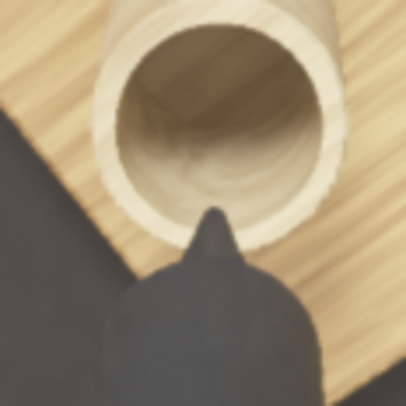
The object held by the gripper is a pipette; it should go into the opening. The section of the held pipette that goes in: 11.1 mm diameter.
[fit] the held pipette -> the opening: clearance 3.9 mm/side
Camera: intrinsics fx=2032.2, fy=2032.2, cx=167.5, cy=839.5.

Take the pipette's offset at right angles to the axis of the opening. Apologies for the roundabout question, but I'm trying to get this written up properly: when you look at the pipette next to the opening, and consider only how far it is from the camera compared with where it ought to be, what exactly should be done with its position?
Move it closer to the camera

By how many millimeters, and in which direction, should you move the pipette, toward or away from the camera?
6 mm toward the camera
